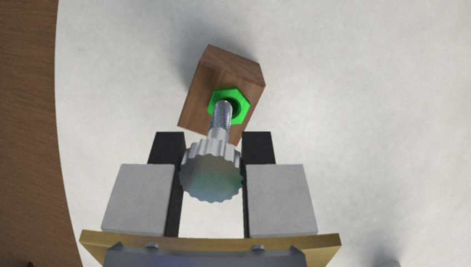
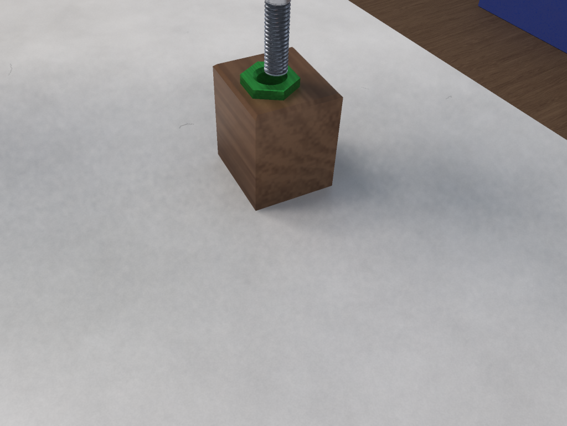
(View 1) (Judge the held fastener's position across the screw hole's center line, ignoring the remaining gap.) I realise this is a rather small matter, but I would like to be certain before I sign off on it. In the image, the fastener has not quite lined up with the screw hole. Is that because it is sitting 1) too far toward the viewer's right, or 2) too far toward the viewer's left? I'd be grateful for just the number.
2
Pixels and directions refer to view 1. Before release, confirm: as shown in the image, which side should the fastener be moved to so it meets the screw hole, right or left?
Right
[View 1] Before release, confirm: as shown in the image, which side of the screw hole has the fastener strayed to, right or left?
Left
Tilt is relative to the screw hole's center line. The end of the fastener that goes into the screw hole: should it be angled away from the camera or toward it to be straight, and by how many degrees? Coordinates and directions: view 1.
Away from the camera, 2°
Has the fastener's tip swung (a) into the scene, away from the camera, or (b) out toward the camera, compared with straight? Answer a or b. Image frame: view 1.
b
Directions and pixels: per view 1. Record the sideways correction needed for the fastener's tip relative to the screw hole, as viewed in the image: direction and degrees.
Left, 2°
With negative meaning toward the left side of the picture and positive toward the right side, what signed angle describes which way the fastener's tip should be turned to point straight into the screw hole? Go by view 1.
-2°
